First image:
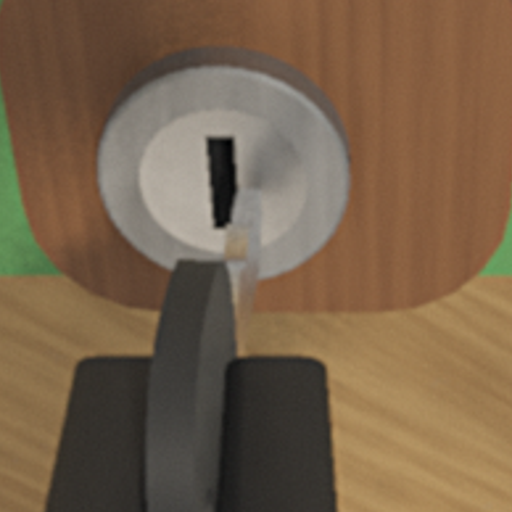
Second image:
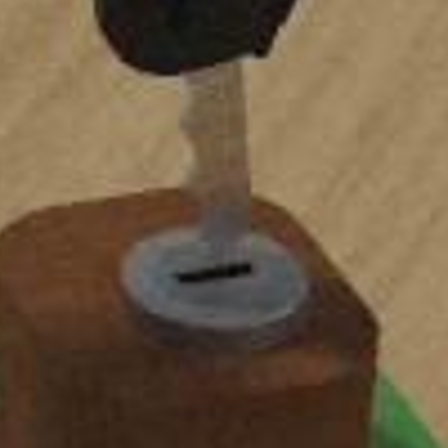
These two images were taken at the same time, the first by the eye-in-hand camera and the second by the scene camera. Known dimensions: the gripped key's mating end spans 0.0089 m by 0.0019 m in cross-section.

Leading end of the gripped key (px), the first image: (251, 203)
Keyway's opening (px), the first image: (223, 183)
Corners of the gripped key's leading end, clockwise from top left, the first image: (240, 189), (261, 189), (262, 216), (241, 216)
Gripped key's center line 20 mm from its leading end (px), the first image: (228, 312)
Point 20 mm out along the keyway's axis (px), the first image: (206, 320)
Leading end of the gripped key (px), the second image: (216, 251)
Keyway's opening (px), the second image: (214, 274)
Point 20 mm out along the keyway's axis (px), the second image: (226, 128)
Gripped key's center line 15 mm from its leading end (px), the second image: (209, 148)
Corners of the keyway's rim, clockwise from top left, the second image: (173, 274), (248, 262), (256, 273), (181, 285)
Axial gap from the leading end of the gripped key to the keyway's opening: 1 mm
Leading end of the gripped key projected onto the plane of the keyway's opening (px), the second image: (215, 262)
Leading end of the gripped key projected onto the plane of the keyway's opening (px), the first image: (252, 194)
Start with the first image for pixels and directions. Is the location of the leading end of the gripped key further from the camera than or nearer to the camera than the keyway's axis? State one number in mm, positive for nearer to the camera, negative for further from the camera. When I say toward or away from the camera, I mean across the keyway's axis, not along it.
-1
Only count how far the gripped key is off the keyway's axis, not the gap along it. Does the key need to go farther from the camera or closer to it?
Closer to the camera, by 1 mm.
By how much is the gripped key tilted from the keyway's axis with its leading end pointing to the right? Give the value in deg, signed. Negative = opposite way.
3
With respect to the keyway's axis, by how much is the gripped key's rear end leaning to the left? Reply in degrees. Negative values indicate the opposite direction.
3
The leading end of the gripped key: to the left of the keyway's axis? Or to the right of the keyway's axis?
Right
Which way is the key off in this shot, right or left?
It's off to the right.
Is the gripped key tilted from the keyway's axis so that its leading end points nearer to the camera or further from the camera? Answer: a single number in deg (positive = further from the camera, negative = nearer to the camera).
8
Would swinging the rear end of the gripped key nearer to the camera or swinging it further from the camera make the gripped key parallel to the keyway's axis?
Further
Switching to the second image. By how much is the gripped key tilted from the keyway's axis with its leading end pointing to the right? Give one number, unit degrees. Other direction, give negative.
7
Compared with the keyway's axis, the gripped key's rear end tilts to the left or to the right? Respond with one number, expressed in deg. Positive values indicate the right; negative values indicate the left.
-7
